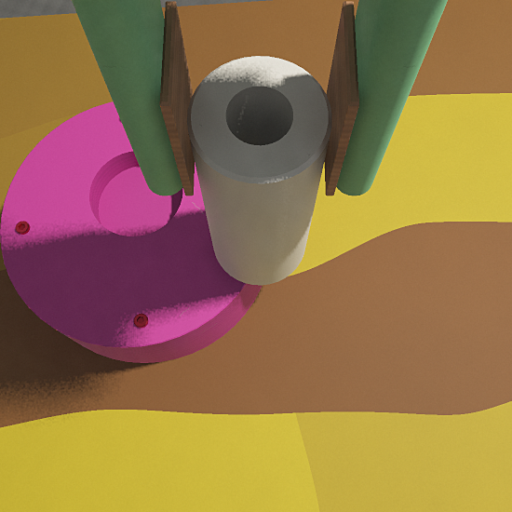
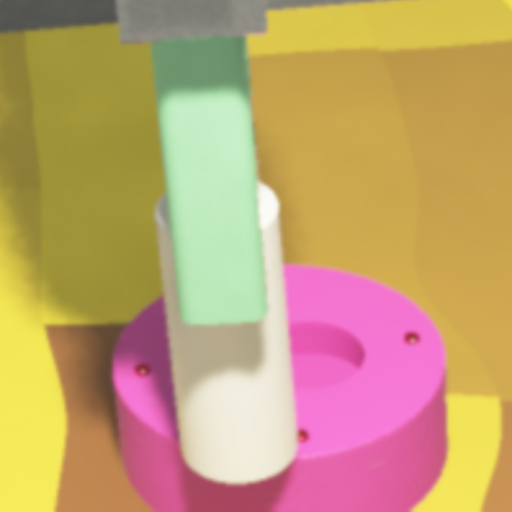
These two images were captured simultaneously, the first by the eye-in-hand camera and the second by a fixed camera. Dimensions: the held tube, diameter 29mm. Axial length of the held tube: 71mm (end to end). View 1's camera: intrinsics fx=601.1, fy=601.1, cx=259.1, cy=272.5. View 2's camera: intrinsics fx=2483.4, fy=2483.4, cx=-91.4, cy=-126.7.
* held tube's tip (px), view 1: (259, 240)
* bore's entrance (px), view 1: (136, 192)
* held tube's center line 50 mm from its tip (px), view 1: (259, 165)
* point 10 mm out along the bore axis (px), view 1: (128, 178)
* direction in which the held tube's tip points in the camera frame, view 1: [0.00, 0.30, 0.96]
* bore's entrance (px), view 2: (305, 355)
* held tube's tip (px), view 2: (239, 444)
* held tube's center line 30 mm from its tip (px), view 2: (229, 346)
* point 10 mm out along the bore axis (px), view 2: (303, 323)
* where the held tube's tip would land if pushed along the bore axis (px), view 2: (240, 452)
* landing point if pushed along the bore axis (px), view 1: (259, 243)

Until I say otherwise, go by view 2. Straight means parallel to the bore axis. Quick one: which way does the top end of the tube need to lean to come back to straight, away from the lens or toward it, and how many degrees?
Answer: Away from the lens, 2.0°

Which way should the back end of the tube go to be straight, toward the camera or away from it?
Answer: Away from the camera, by 2.0°.

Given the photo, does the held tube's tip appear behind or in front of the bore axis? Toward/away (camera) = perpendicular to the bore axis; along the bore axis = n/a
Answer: in front

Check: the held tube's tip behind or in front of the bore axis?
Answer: in front

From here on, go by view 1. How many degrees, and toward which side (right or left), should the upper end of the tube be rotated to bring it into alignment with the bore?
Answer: 1.6° to the left

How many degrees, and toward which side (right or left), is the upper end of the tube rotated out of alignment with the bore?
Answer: 1.6° to the right
